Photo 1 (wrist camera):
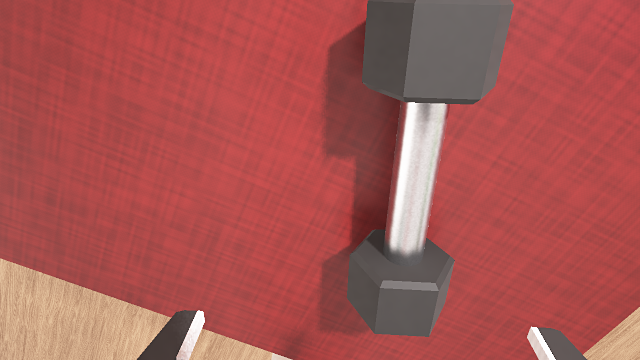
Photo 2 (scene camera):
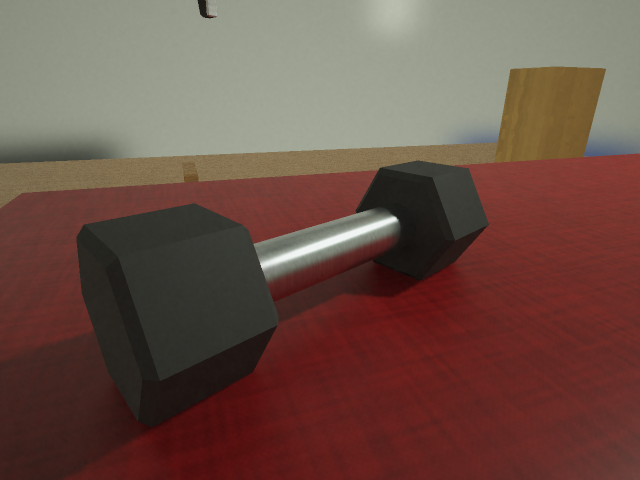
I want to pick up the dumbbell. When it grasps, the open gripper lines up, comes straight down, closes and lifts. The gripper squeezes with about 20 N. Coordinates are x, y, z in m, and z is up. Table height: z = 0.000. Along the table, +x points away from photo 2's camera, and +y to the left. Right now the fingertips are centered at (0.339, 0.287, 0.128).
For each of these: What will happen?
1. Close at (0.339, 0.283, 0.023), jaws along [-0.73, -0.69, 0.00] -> It's held firmly, and lifts cleanly.
